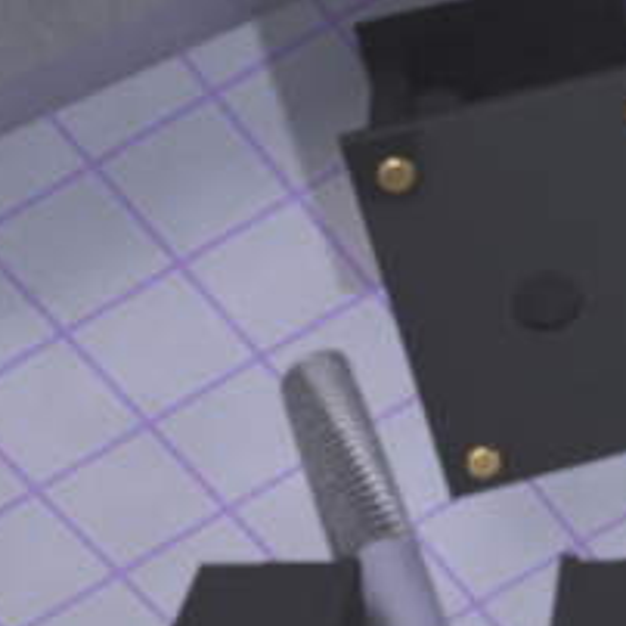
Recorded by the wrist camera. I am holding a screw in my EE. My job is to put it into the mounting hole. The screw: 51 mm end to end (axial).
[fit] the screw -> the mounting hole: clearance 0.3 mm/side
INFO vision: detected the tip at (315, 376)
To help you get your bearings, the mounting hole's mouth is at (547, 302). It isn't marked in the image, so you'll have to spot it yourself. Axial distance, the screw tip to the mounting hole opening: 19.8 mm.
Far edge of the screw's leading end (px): (314, 403)
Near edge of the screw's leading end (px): (315, 349)
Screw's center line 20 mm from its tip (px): (363, 515)
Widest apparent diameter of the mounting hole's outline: 71 px
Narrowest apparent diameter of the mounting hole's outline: 59 px
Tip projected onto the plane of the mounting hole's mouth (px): (328, 273)
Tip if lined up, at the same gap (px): (557, 403)
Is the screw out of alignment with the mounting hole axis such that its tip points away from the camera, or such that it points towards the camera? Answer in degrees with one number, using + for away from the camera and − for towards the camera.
-7.8
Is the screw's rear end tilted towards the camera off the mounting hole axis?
No
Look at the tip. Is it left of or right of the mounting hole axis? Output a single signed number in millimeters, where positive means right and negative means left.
-26.1
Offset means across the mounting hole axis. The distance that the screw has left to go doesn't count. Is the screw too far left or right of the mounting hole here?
left
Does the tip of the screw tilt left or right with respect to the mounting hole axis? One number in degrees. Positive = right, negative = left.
-17.2
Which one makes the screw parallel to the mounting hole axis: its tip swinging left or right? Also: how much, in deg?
17.2° right
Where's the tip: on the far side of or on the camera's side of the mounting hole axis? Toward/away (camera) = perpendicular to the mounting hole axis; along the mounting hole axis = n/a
Camera's side
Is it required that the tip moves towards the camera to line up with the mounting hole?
No
